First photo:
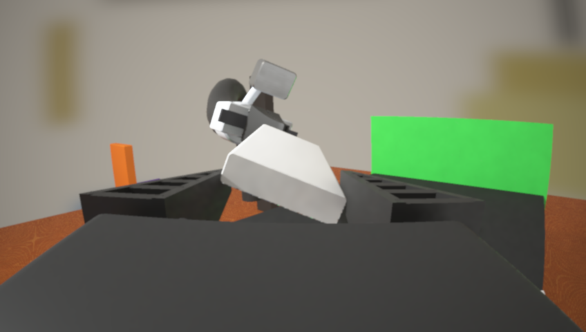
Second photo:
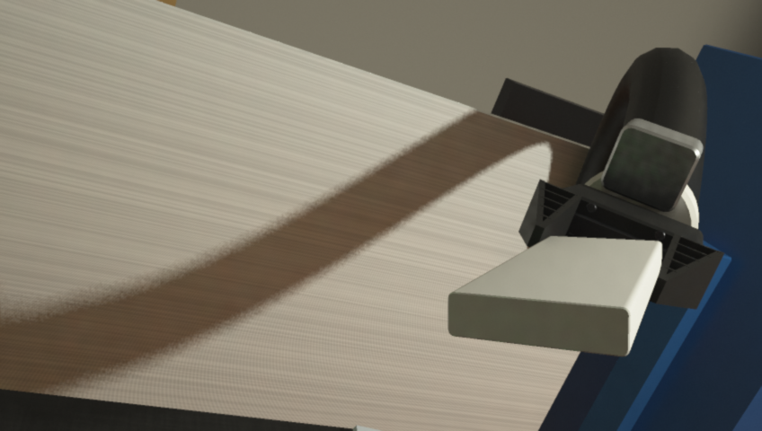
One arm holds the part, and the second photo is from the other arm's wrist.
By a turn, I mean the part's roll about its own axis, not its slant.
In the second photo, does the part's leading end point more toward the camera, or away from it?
Toward

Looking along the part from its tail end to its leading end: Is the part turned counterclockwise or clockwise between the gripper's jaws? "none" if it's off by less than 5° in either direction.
Clockwise

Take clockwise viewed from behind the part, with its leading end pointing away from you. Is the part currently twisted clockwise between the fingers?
Yes

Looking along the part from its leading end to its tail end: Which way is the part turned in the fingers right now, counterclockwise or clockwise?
Counterclockwise
